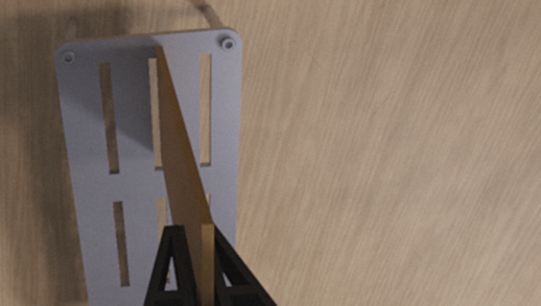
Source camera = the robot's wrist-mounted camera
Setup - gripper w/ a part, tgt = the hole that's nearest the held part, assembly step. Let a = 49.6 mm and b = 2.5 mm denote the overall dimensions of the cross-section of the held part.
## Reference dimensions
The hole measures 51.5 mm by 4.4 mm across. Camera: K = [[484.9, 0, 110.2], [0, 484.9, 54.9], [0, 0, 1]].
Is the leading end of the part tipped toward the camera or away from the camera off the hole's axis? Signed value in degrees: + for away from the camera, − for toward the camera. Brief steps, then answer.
Leading end at (161, 105)
50 mm back along its center line: (179, 189)
If it were straight, that would be at (181, 193)
The difference has a component of 3.9 px toward the camera
At about 2.71 px/mm, that's 3.9 / 2.71 = 1.4 mm
Its back end leans asin(1.4 / 50) = 2° that way, so its leading end points away from the camera
So: 2
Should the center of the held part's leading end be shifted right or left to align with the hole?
Left
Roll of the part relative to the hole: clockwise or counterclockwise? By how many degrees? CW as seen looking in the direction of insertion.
0°
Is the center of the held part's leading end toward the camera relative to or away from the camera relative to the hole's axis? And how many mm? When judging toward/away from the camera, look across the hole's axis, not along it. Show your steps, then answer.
Leading end at (161, 105), hole at (157, 117)
Gap along the axis ≈ 0.8 mm
Pushed straight in, it lands at (161, 104)
Its miss has a component of 12.5 px toward the camera
Scale that way ≈ 2.2 px/mm
Offset = 12.5 / 2.2 = 5.7 mm
So: Toward, 5.7 mm
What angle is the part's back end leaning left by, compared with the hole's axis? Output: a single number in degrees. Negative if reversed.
0
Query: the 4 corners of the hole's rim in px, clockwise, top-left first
(148, 58), (160, 57), (165, 170), (154, 171)
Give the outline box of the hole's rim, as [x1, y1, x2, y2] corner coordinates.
[148, 57, 165, 171]
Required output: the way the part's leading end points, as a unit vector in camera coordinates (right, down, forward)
[-0.01, -0.39, 0.92]
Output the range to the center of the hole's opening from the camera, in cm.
19.2 cm
